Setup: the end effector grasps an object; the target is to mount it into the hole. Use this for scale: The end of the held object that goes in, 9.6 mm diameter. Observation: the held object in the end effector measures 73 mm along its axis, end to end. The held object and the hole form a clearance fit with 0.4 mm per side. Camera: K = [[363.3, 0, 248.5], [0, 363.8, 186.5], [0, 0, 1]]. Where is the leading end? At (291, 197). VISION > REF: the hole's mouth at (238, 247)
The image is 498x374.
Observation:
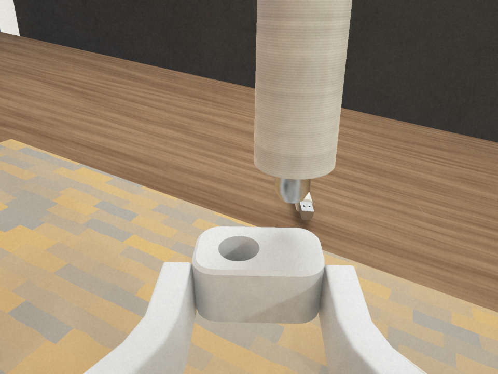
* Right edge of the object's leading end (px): (304, 197)
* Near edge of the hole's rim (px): (237, 261)
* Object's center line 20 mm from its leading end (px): (296, 125)
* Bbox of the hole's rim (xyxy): [218, 235, 259, 261]
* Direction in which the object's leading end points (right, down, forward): [0.00, 0.88, 0.47]
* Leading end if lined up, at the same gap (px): (238, 222)
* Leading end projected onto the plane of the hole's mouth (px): (290, 221)
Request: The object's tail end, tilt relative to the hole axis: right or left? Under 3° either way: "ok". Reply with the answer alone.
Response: ok
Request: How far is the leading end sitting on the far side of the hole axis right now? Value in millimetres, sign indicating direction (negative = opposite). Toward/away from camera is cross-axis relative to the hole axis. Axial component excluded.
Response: +13.0
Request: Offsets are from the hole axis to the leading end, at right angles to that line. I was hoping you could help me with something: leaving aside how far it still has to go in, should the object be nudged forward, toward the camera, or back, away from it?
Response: forward
